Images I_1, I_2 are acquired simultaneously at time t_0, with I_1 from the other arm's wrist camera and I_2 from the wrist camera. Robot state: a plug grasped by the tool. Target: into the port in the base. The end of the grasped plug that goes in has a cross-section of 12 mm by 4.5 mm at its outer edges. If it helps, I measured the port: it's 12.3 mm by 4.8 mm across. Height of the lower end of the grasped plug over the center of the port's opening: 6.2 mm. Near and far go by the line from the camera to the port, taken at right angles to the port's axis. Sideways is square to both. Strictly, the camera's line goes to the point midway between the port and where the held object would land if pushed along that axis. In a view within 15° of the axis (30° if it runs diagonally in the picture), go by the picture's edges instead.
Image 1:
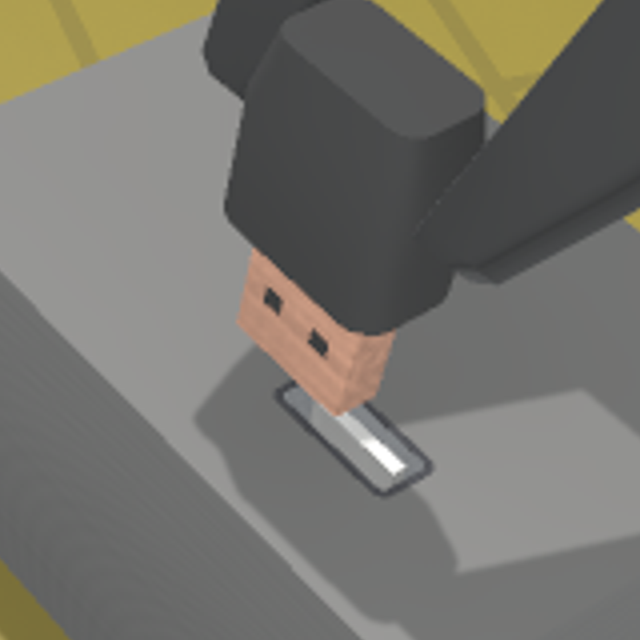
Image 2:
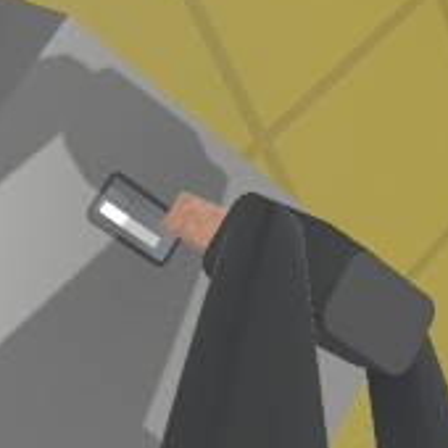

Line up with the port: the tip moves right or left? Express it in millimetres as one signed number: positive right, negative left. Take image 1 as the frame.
4.9

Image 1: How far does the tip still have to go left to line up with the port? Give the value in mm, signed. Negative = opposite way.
-4.9

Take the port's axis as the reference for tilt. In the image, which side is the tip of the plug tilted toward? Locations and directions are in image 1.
Left

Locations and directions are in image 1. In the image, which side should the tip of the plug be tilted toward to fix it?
Right
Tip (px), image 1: x=305, y=359
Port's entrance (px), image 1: x=352, y=430
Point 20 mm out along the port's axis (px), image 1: x=398, y=249
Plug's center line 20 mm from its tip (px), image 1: x=353, y=173
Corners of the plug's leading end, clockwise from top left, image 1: x=234, y=324, x=277, y=301, x=377, y=396, x=334, y=420
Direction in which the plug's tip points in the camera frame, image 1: [-0.03, 0.64, 0.77]
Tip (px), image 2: x=205, y=230
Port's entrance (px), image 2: x=138, y=220
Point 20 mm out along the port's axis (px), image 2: x=244, y=273
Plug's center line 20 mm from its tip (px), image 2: x=315, y=282
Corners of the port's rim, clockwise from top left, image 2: x=115, y=176, x=184, y=226, x=161, y=262, x=90, y=214
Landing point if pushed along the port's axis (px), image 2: x=174, y=216
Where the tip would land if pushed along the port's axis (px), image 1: x=293, y=412
